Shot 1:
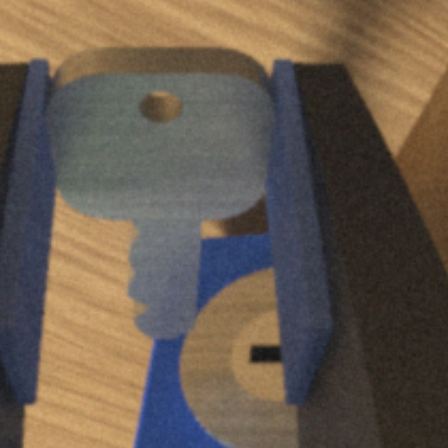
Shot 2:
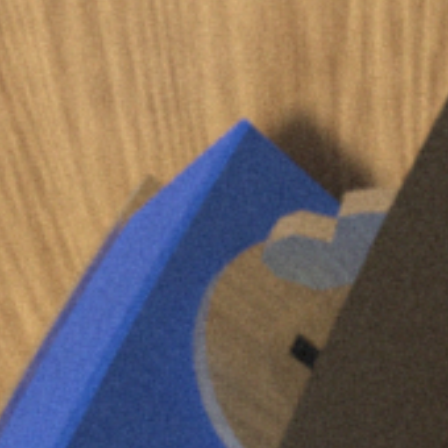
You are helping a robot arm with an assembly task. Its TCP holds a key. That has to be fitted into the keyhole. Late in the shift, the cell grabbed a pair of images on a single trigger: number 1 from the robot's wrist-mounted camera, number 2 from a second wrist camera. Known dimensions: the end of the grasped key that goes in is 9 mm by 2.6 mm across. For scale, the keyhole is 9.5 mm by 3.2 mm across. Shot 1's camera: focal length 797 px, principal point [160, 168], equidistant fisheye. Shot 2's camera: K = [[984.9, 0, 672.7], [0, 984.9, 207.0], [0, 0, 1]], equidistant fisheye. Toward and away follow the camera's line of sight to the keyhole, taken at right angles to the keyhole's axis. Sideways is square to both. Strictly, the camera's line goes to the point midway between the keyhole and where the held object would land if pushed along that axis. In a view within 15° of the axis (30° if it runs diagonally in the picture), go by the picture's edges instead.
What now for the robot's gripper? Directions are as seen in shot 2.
Tilt the key's rear end 15 deg toward the top of the picture and 9 deg nearer to the camera, pivoting on its tip. Turn it 9 deg clockwise, as seen from its rear end. Shift the key 12.3 mm toward the bottom of the picture and 8.4 mm further from the camera. Then push it straight in.
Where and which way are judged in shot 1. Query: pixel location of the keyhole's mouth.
[281, 353]
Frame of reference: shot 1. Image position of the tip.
[160, 330]
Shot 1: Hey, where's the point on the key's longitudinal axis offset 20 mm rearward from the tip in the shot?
[160, 247]
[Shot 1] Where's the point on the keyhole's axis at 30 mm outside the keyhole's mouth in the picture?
[233, 231]
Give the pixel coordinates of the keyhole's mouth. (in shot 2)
[325, 368]
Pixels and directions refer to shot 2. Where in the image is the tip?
[272, 257]
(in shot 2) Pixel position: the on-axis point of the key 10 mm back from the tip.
[357, 236]
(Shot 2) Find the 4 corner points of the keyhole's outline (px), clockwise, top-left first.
[297, 331], [361, 381], [353, 404], [288, 353]
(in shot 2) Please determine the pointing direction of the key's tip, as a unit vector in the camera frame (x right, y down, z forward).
[-0.95, 0.21, 0.24]
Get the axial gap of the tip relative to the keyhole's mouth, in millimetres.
10.5
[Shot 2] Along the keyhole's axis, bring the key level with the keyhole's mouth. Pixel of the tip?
[215, 296]
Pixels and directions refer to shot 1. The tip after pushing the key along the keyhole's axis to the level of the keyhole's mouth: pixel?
[182, 365]
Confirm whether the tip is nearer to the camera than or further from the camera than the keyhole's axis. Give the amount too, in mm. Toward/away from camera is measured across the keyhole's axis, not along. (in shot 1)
5.9 mm further
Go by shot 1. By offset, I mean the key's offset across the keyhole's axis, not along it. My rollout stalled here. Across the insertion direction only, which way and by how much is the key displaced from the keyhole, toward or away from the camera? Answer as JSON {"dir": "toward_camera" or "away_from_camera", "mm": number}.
{"dir": "away_from_camera", "mm": 5.9}
